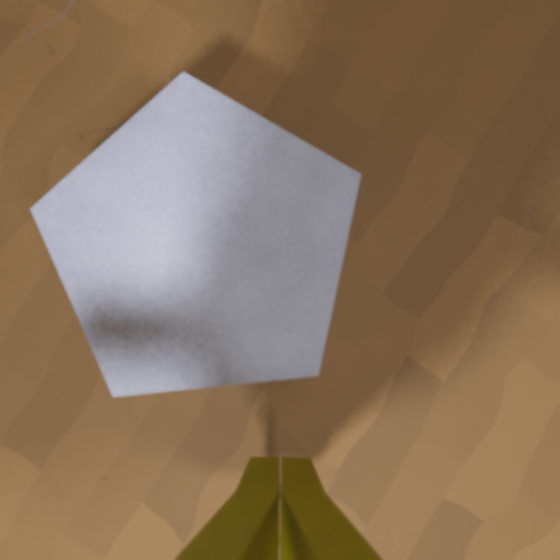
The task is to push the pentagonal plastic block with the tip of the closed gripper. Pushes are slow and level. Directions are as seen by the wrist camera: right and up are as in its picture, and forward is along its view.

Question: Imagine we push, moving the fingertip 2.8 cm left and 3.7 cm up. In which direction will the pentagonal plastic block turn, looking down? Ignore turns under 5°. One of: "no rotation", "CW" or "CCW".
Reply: CW

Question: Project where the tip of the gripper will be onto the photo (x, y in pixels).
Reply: (162, 332)

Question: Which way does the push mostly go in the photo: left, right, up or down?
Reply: up

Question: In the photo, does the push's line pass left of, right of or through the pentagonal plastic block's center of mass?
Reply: Left of it
